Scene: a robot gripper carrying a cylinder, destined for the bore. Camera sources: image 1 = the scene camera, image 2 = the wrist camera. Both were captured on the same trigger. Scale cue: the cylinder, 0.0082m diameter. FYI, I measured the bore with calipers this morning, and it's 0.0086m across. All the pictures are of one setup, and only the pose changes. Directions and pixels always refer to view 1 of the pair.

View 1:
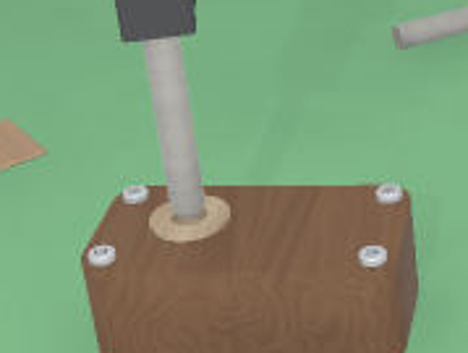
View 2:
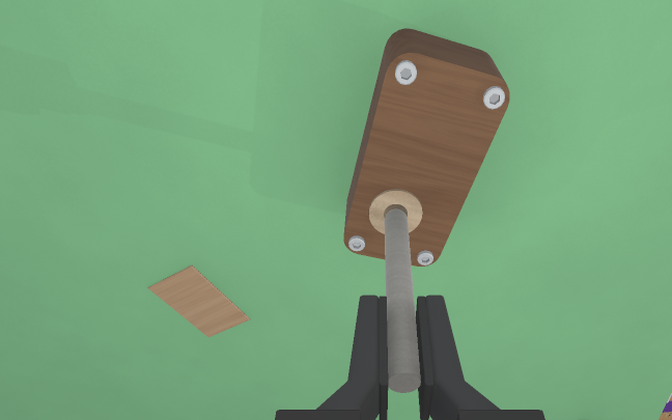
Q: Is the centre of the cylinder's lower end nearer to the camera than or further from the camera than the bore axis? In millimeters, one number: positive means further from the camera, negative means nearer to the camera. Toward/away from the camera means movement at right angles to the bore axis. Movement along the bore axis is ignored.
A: 0.0
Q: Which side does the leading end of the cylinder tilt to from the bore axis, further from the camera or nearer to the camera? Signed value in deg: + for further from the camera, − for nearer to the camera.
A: 0
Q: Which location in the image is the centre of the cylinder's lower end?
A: (189, 215)
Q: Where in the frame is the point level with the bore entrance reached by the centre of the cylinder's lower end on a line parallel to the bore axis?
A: (189, 215)
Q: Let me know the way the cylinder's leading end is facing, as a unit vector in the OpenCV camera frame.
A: [0.08, 0.89, 0.44]

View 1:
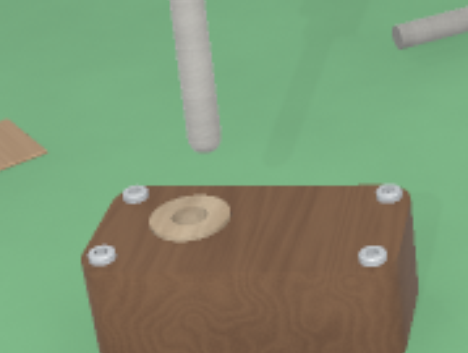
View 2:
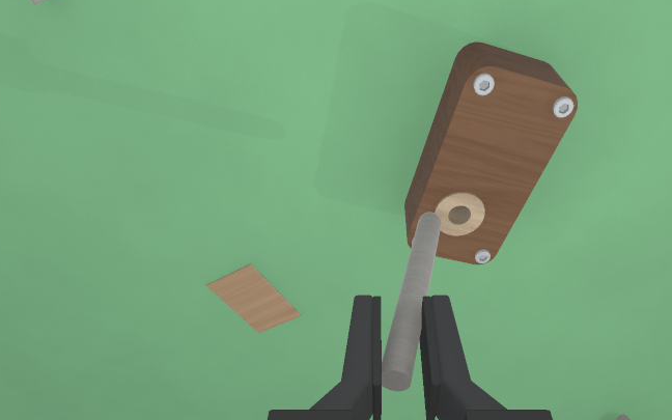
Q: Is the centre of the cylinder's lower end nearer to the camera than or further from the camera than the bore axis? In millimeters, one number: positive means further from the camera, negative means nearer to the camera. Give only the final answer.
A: 11.8
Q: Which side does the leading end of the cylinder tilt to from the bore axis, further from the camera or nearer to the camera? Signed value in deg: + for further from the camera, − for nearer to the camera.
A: -12
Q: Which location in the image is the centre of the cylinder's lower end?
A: (206, 152)
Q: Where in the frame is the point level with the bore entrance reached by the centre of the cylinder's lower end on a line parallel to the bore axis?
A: (212, 187)
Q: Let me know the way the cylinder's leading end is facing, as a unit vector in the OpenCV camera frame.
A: [0.09, 0.96, 0.25]

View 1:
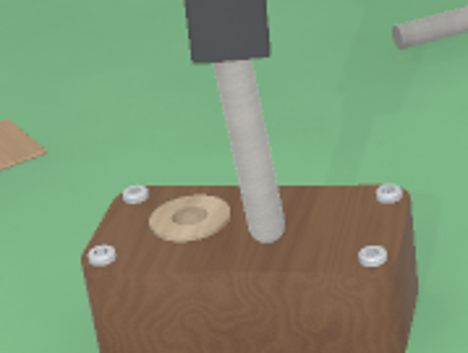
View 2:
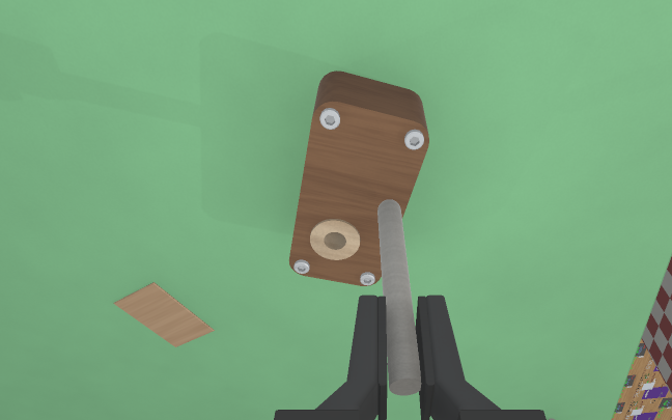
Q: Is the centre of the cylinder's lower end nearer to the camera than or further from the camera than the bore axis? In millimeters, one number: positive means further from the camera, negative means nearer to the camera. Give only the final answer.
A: -21.1
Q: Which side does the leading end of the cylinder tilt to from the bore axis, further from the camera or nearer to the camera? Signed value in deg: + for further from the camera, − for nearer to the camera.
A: 1
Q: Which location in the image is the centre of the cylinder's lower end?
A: (269, 239)
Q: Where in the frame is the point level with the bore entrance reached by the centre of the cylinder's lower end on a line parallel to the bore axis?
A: (271, 250)
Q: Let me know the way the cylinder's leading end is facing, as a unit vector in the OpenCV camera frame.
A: [0.13, 0.87, 0.47]
